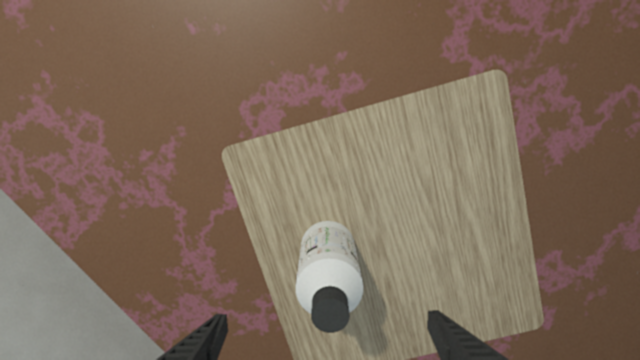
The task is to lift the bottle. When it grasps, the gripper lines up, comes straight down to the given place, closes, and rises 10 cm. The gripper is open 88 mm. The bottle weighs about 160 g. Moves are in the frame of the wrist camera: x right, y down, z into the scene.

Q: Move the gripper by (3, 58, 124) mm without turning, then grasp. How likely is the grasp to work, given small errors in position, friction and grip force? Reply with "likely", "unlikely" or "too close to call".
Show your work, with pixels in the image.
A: Open fingertips: (271, 335) and (384, 333)
Their height above the table: 101 mm
Way in: clear.
Between the pads: nothing. They close 9 mm to the side of it.
Answer: unlikely

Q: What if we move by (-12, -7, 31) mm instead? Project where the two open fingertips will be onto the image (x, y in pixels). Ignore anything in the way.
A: (220, 286) and (387, 283)

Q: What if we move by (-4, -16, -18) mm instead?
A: (207, 299) and (431, 295)
